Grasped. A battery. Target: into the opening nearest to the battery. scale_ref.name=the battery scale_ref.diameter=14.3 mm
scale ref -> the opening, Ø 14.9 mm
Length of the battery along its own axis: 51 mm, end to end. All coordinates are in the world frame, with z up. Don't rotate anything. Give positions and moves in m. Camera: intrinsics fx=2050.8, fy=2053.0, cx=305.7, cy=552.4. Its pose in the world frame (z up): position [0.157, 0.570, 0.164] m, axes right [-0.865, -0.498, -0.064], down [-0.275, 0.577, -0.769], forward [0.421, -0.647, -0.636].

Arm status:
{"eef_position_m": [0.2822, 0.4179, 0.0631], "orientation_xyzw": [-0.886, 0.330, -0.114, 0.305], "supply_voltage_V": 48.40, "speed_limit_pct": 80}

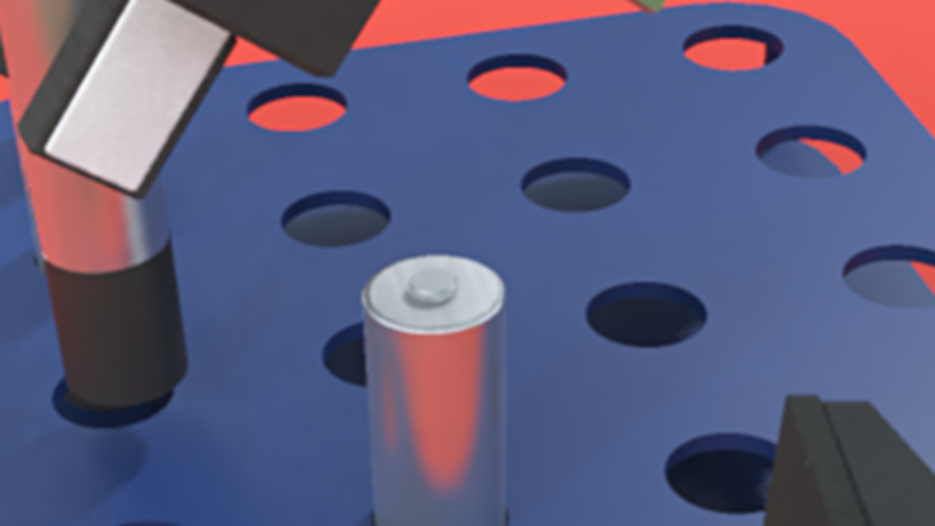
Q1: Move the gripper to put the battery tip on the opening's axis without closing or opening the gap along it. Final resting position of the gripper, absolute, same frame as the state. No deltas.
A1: [0.2880, 0.4138, 0.0631]
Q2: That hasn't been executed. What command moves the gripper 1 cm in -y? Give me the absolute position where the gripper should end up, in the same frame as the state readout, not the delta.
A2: [0.2822, 0.4079, 0.0631]
